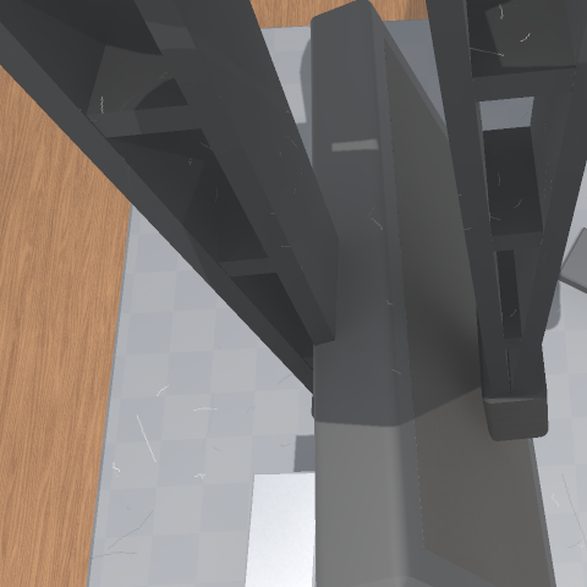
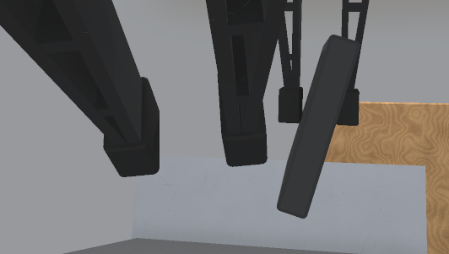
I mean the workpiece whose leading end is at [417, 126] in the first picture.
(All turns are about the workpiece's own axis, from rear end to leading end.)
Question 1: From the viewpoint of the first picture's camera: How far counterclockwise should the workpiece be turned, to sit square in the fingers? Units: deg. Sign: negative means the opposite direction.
-15.8
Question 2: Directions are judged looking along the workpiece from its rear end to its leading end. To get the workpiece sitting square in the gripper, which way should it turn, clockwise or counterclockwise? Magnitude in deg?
clockwise, 15.8°
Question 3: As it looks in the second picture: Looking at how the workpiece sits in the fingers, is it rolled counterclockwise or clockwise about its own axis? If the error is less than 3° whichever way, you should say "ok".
clockwise
